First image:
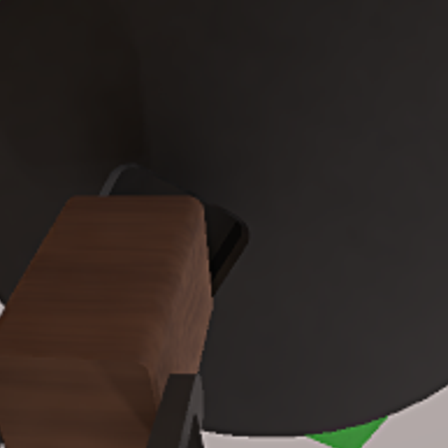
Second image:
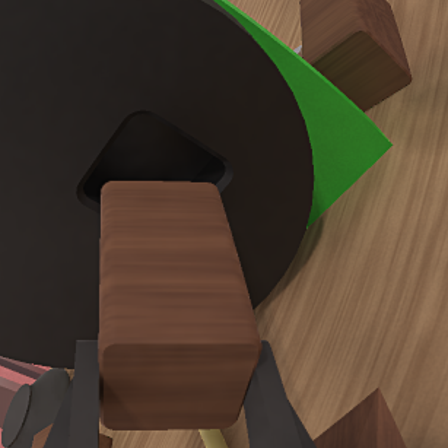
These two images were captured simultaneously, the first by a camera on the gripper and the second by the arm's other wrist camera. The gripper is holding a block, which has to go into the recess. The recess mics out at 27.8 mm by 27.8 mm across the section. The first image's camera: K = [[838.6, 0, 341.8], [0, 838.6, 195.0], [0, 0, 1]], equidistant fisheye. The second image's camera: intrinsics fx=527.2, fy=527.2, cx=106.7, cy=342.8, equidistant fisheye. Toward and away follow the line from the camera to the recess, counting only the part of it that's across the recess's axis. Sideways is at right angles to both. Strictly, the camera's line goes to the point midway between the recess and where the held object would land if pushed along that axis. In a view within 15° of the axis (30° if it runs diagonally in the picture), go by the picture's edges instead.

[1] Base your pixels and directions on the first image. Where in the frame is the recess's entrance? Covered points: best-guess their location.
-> [156, 248]

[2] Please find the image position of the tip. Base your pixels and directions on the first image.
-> [140, 256]

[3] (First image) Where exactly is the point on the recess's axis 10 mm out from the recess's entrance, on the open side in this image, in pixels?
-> [148, 275]

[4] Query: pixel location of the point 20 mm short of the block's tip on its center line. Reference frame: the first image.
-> [116, 316]

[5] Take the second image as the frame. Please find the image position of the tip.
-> [157, 227]

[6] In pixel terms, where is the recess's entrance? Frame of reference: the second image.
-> [154, 182]

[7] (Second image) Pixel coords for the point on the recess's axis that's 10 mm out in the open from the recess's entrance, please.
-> [156, 203]

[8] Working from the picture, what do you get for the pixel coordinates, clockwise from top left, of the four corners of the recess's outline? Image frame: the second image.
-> [138, 111], [232, 170], [166, 243], [77, 196]

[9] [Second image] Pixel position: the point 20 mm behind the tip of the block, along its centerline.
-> [164, 283]

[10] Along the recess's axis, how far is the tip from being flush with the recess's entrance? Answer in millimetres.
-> 11.8 mm

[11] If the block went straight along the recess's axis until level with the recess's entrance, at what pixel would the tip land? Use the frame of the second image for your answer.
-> [155, 200]

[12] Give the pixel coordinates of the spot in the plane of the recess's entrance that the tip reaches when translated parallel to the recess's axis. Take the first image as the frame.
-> [150, 225]

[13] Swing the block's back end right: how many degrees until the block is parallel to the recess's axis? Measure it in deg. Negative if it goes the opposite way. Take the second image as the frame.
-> -2

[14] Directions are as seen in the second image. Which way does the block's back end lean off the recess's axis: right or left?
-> Right

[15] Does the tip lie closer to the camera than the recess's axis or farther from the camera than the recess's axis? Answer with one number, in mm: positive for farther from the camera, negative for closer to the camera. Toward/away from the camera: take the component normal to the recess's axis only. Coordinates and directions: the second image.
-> 5.5

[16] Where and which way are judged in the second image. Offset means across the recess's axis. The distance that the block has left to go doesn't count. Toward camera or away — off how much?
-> 5.5 mm away from the camera.

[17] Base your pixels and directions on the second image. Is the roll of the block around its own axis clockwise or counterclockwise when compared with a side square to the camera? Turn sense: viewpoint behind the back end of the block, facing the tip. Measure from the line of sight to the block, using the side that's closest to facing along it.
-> Clockwise

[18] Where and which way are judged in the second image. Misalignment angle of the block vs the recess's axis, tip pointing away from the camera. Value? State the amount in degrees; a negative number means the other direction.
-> -1

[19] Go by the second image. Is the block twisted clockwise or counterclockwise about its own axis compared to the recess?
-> Counterclockwise

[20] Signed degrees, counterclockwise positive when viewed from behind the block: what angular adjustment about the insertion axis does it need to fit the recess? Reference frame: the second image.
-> -32

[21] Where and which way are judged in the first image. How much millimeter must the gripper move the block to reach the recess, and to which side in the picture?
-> 2.6 mm to the right

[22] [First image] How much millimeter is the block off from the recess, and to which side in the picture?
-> 2.6 mm to the left
